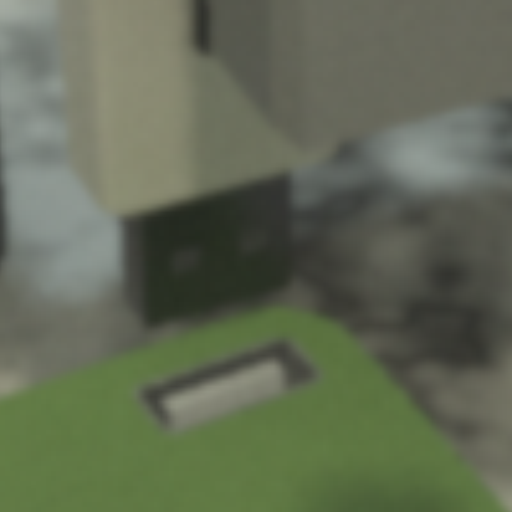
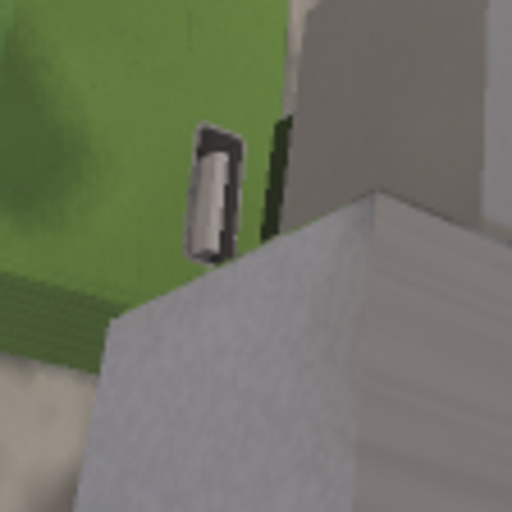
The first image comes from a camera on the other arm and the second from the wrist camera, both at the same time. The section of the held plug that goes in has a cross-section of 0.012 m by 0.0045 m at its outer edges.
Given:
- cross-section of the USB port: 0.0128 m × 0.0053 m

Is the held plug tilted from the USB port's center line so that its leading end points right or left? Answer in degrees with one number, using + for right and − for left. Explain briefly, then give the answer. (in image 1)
Leading end at (208, 293)
20 mm back along its center line: (202, 68)
If it were straight, that would be at (202, 68)
The difference has a component of 0.0 px left
At about 14.53 px/mm, that's 0.0 / 14.53 = 0.0 mm
Its back end leans asin(0.0 / 20) = 0° that way
Final answer: 0
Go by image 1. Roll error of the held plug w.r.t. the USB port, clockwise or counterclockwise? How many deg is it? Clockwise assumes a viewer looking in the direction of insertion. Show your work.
Across its leading end, its midline runs from (134, 315) to (281, 272)
Matched to the USB port, that would run from (136, 318) to (279, 269)
So it's rolled about 3° clockwise
Final answer: Clockwise, 3°
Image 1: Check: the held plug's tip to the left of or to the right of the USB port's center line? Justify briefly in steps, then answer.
Leading end at (208, 293), USB port at (228, 384)
Gap along the axis ≈ 6.0 mm
Pushed straight in, it lands at (210, 355)
Its miss has a component of 17.4 px left
Scale that way ≈ 13.31 px/mm
Offset = 17.4 / 13.31 = 1.3 mm
Final answer: Left
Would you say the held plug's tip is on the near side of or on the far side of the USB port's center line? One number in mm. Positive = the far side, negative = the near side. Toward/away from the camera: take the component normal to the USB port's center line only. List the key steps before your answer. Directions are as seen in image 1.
Image 1: leading end at (208, 293), USB port at (228, 384)
Image 2: leading end at (284, 189), USB port at (215, 195)
Let g be the gap along the axis, d the offset away from image 1's camera, and s the offset to the right in image 1
s ≈ -1.3 mm
In image 1 it looks 6.8 mm out along the axis: 0.76 g + 0.65 d = 6.8
In image 2 it looks 2.5 mm across the axis (down is positive): 0.9 d + 0.43 s = 2.5
Solving: g = 6.0 mm, d = 3.4 mm
Final answer: +3.4
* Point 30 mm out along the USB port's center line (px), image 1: (221, 47)
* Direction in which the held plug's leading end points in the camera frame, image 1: [-0.07, 0.73, 0.67]
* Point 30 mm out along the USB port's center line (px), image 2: (426, 84)
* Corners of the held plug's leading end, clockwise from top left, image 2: (273, 122), (309, 138), (295, 258), (257, 243)
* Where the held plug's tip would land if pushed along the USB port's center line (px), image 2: (245, 209)
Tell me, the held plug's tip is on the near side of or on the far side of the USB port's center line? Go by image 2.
Far side
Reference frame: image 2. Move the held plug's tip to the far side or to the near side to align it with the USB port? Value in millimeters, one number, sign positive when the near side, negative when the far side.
+2.7
